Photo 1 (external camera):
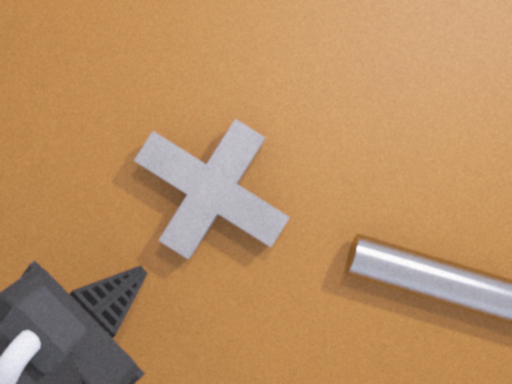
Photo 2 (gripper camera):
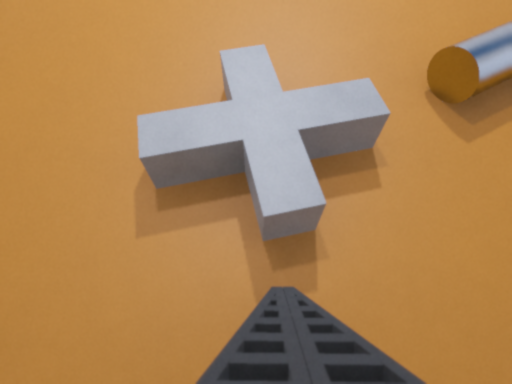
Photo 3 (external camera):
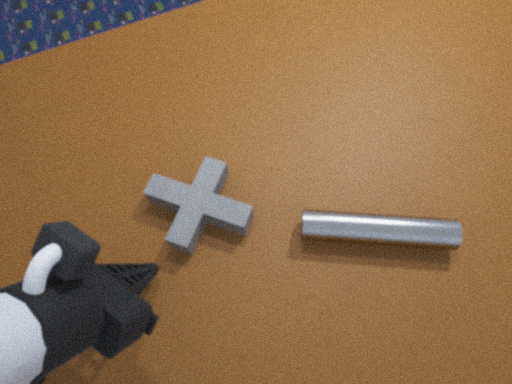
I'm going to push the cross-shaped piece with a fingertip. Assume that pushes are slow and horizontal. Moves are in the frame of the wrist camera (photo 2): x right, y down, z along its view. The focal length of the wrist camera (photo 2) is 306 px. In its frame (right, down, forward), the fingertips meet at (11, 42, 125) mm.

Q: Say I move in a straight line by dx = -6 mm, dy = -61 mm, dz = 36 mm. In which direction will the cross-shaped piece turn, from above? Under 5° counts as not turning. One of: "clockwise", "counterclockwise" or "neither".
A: neither
